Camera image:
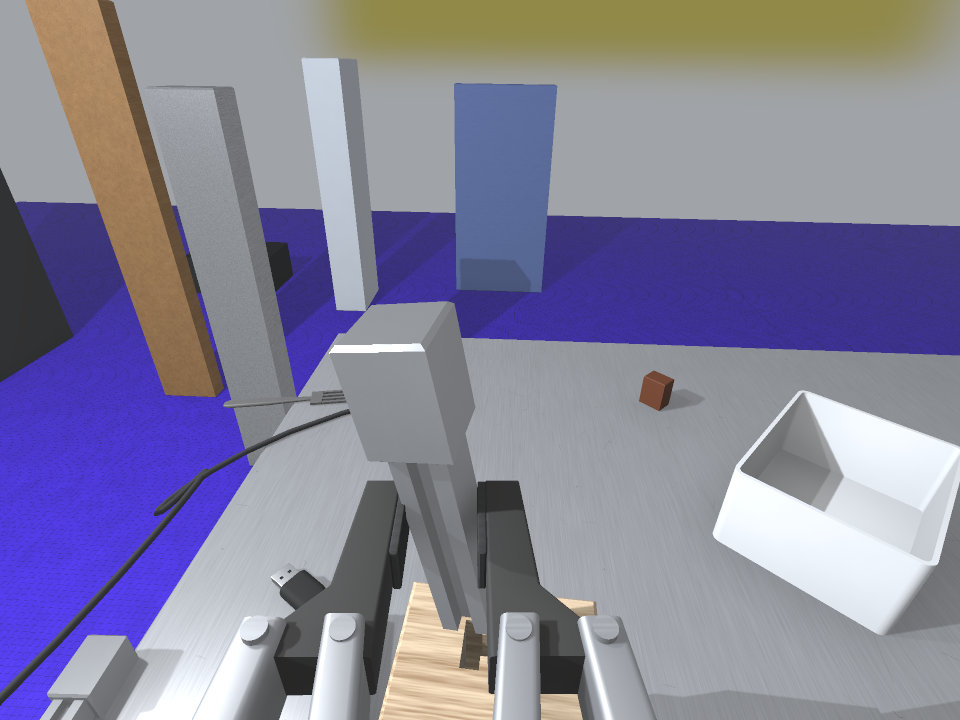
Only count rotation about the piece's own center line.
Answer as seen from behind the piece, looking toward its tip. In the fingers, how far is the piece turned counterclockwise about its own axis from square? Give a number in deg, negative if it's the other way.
-13.9

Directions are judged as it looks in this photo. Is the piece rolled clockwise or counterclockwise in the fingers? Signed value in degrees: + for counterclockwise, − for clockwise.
-13.9

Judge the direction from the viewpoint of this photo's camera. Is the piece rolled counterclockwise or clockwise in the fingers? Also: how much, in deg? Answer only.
Clockwise, 13.9 degrees

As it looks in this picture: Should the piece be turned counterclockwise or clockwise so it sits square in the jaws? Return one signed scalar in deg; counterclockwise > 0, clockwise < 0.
+13.9
